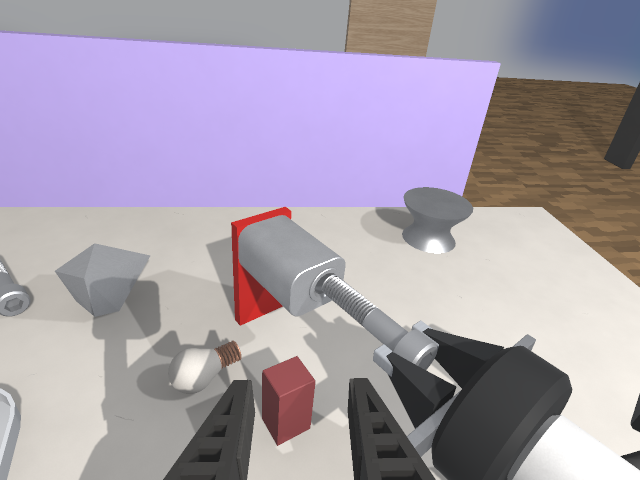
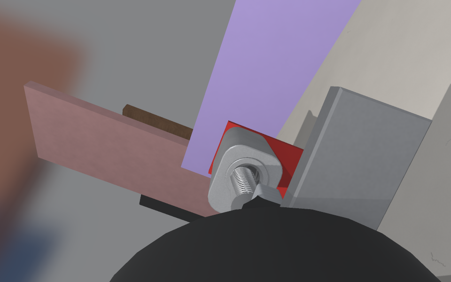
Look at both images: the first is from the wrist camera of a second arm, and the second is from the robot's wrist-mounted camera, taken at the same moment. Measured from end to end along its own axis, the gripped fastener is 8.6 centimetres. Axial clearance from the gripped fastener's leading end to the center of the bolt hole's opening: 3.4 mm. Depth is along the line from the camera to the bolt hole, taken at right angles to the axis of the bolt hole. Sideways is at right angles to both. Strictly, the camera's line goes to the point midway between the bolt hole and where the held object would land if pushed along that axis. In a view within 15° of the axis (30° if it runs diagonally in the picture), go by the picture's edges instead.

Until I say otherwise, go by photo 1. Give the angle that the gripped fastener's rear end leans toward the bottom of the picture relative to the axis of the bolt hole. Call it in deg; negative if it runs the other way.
0
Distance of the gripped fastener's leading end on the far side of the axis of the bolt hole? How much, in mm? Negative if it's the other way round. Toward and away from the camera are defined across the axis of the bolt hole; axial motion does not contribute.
-2.5
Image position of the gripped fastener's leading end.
[329, 283]
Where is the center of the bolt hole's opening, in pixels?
[325, 285]
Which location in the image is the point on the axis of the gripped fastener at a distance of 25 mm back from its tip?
[353, 303]
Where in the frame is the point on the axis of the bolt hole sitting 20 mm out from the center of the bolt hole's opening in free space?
[344, 300]
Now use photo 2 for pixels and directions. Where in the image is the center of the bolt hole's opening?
[247, 178]
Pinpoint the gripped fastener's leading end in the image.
[242, 178]
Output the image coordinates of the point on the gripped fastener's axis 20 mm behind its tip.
[244, 190]
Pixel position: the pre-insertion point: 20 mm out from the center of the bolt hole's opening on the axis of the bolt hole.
[249, 190]
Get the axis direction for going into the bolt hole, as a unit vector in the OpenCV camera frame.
[0.00, -0.21, 0.98]
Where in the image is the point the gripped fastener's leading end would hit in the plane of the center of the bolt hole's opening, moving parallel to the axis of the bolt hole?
[241, 176]
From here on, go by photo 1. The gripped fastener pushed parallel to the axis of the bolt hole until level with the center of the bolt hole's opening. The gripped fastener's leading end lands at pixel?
[326, 281]
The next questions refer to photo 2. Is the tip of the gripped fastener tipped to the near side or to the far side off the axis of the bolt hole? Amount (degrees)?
0°
